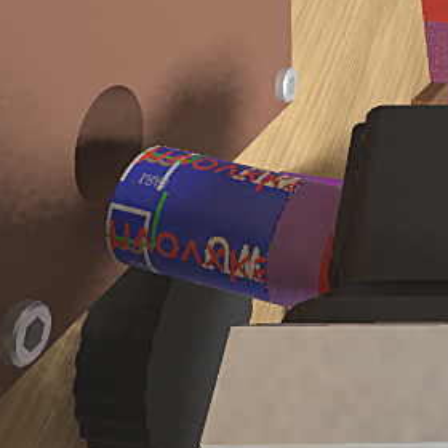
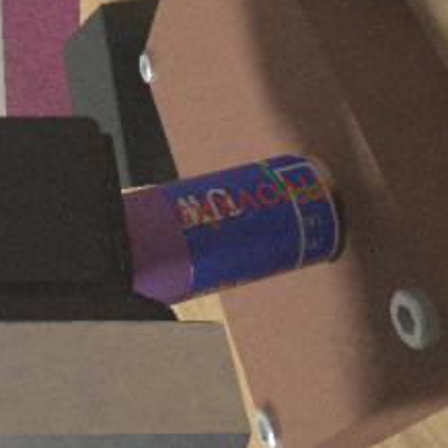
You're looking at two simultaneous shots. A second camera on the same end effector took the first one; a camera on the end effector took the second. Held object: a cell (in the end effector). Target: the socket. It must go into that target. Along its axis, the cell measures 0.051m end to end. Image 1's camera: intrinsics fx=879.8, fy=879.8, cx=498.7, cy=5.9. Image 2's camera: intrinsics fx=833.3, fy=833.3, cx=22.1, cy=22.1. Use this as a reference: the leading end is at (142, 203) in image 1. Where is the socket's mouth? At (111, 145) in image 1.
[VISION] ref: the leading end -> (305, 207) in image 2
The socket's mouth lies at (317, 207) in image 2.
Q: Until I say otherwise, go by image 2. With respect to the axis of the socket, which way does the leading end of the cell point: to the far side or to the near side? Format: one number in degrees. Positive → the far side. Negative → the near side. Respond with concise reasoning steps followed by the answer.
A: If it were straight, the cell would be seen about 64° from end-on
It's seen about 59° from end-on
Its tail end leans 64 - 59 = 5° to the near side, so its leading end points to the far side
=> 5

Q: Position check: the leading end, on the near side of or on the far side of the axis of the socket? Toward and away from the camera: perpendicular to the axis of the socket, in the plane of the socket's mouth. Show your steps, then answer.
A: Image 2: leading end at (305, 207), socket at (317, 207)
Image 1: leading end at (142, 203), socket at (111, 145)
Let g be the gap along the axis, d the offset away from image 2's camera, and s the offset downward in image 2
s ≈ -0.3 mm
In image 2 it looks 1.5 mm out along the axis: 0.9 g + 0.44 d = 1.5
In image 1 it looks 6.4 mm across the axis (down is positive): -0.99 d + 0.12 s = 6.4
Solving: g = 4.8 mm, d = -6.5 mm
=> Near side

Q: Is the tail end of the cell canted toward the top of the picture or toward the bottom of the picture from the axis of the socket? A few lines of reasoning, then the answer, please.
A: Leading end at (305, 207)
20 mm back along its center line: (167, 243)
If it were straight, that would be at (159, 230)
The difference has a component of 14.1 px toward the bottom of the picture
At about 8.27 px/mm, that's 14.1 / 8.27 = 1.7 mm
Its tail end leans asin(1.7 / 20) = 5° that way, so its leading end points toward the top of the picture
=> Down

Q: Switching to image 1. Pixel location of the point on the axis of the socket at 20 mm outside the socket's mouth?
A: (267, 162)

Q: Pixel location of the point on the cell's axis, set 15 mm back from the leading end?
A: (254, 231)

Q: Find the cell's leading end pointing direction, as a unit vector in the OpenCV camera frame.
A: [-0.96, -0.17, 0.22]

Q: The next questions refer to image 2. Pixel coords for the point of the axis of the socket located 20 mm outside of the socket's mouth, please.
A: (180, 229)

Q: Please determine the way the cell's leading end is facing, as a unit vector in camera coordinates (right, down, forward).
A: [0.95, -0.16, 0.27]

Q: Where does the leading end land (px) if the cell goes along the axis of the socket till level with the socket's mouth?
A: (339, 202)

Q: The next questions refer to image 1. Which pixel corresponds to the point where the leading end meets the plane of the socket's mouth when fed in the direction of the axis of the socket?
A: (105, 199)

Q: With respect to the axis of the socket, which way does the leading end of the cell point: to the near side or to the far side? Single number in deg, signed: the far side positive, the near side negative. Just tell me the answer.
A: 4
